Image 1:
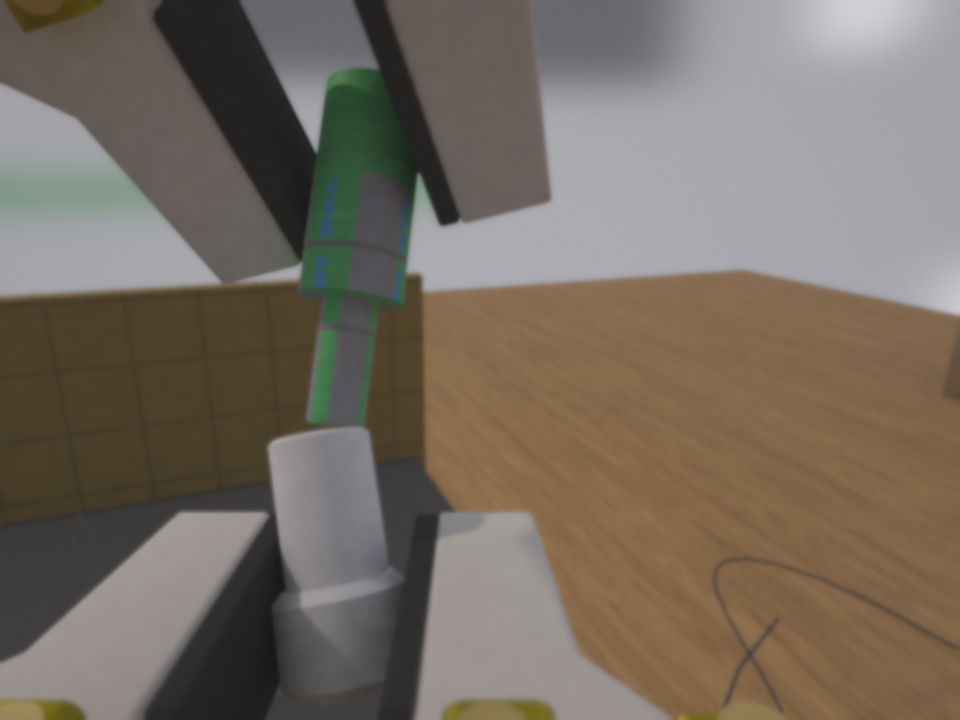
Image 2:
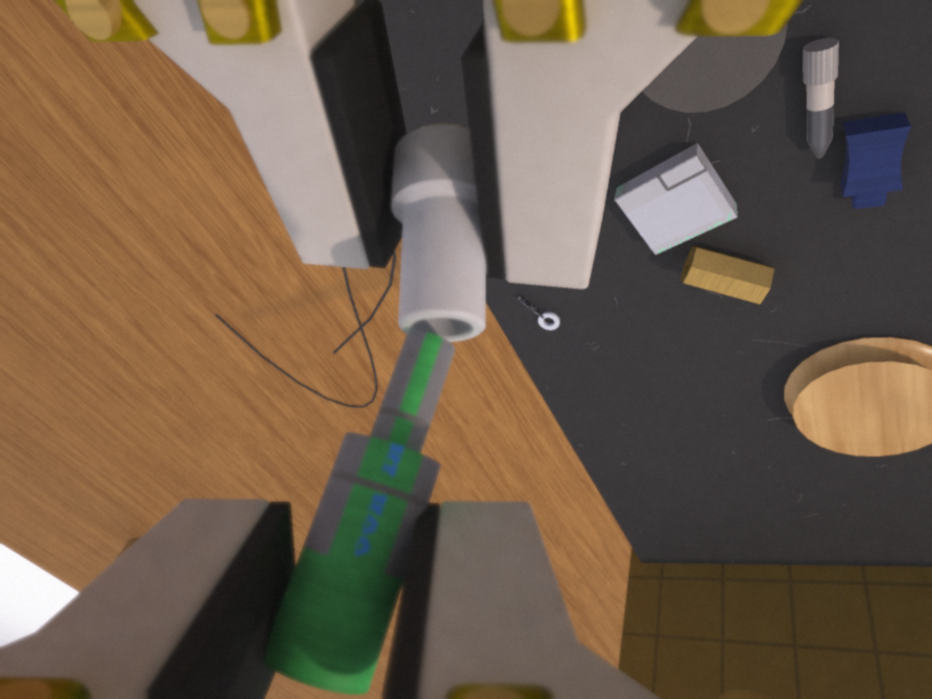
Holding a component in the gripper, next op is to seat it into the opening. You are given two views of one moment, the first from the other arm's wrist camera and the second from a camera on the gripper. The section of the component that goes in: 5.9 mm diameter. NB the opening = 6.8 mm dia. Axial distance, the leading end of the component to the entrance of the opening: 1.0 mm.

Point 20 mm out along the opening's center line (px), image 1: (293, 252)
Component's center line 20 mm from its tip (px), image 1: (358, 239)
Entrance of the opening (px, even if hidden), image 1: (318, 435)
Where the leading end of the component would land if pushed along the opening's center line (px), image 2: (431, 333)
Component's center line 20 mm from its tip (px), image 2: (372, 509)
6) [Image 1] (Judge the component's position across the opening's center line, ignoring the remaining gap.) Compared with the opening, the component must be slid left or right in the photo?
Left
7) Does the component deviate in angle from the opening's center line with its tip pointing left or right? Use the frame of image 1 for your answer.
Left
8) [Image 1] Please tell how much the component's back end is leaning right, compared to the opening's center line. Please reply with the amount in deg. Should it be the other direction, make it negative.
15
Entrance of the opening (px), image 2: (441, 328)
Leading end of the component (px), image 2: (431, 340)
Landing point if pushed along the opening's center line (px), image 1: (336, 433)
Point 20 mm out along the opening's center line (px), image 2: (437, 508)
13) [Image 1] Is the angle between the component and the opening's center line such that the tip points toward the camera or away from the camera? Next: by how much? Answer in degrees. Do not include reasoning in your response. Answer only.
8° away
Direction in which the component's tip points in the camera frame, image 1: [-0.10, 0.99, -0.11]
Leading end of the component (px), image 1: (335, 424)
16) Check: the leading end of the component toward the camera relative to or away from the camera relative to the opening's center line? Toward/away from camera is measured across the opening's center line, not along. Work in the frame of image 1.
Away
